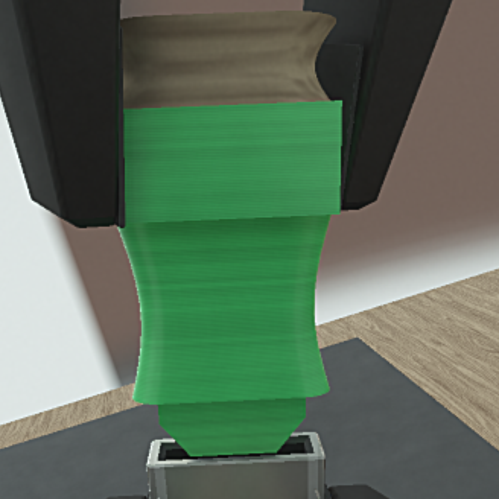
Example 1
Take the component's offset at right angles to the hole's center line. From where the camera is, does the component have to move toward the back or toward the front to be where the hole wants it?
back

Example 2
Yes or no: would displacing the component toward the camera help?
No

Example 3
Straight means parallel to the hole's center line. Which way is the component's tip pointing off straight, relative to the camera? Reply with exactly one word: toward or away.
toward

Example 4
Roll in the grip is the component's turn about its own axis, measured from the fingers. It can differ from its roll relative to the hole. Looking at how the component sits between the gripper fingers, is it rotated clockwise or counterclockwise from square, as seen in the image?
Clockwise

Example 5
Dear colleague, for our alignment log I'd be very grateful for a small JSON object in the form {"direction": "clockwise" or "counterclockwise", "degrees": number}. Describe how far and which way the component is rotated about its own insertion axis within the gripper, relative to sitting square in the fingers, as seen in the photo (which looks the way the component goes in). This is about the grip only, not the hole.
{"direction": "clockwise", "degrees": 30}

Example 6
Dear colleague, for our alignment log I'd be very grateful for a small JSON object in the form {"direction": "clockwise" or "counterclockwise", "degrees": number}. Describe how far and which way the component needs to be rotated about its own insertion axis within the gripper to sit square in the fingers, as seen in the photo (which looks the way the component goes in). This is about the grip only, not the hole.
{"direction": "counterclockwise", "degrees": 30}
